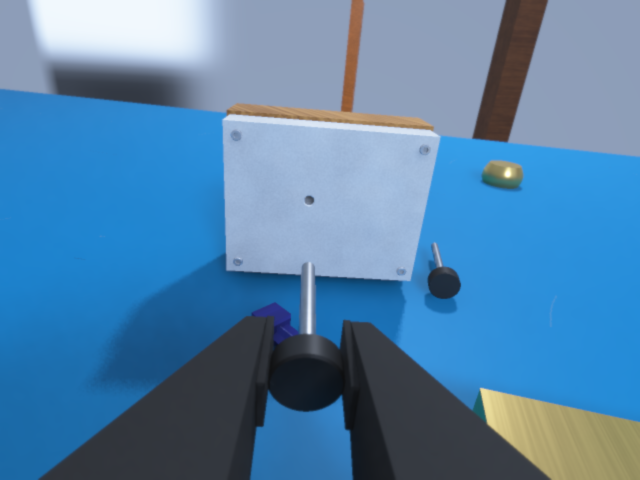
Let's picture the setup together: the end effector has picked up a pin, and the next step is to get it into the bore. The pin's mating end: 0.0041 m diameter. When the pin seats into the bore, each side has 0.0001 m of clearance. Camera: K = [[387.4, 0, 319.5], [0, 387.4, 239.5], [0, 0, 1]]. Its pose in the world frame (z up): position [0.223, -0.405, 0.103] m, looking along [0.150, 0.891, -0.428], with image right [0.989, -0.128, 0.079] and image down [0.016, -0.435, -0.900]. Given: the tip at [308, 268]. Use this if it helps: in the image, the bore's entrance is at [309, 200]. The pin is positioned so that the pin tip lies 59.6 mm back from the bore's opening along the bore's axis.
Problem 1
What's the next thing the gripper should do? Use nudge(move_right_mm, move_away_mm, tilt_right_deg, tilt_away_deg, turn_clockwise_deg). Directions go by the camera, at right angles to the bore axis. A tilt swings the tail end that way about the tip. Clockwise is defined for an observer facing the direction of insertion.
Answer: nudge(0.0, 0.1, 0, 0, 0)
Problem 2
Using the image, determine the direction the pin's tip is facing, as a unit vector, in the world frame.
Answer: [0.11, 0.99, 0.00]
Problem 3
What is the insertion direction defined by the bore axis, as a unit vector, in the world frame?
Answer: [0.11, 0.99, 0.00]
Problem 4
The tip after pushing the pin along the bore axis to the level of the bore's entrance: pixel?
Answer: [309, 200]
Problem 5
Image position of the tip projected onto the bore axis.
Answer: [308, 268]
